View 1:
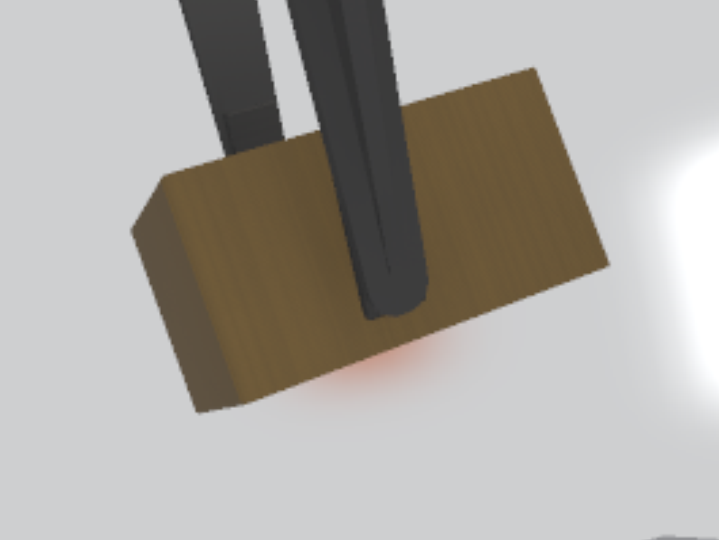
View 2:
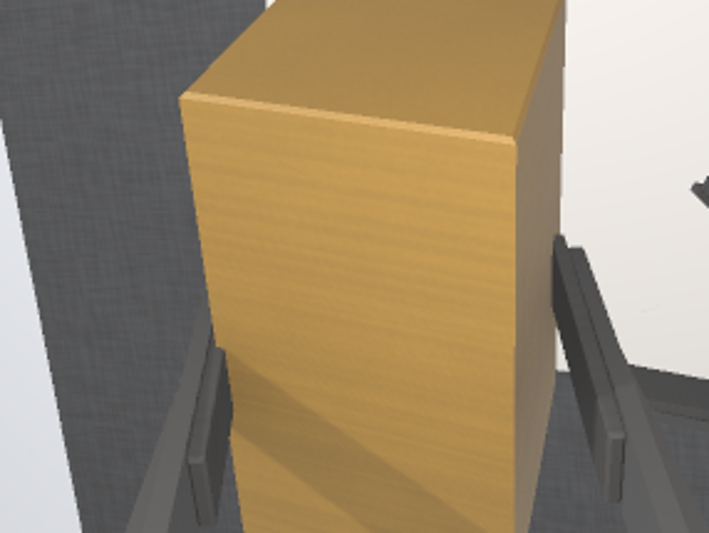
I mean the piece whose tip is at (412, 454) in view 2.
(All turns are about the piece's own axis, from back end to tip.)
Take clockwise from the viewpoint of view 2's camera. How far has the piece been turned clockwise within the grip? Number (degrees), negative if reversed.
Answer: +19

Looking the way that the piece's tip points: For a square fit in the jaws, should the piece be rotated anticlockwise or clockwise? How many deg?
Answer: 19° anticlockwise

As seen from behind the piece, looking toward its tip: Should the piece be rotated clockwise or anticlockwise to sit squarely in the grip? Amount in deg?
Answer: 19° anticlockwise

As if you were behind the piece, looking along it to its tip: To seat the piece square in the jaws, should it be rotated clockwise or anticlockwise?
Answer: Anticlockwise
